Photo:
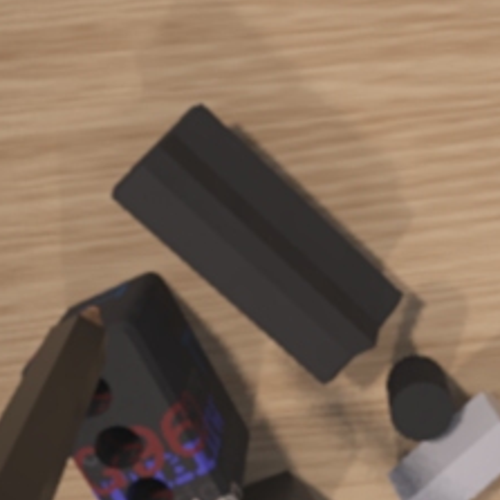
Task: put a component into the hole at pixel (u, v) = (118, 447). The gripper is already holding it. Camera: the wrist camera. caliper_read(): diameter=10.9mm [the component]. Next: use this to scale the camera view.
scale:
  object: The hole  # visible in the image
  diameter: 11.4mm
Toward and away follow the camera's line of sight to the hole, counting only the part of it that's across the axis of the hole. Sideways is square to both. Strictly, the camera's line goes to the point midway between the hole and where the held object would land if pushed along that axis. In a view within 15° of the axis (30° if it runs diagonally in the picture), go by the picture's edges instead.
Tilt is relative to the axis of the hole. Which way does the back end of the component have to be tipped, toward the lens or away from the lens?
Away from the lens
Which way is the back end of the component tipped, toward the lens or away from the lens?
Toward the lens
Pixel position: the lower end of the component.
(94, 309)
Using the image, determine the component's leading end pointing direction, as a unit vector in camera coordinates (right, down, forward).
[-0.18, -0.26, 0.95]
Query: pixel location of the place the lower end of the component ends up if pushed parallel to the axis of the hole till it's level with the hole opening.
(124, 265)
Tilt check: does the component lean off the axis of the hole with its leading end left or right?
Left
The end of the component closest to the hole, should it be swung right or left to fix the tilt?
It should be swung right.
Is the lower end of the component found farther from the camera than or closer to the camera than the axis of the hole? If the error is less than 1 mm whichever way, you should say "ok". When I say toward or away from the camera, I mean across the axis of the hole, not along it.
Closer
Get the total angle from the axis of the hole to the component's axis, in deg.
4
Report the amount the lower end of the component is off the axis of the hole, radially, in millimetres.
44.5
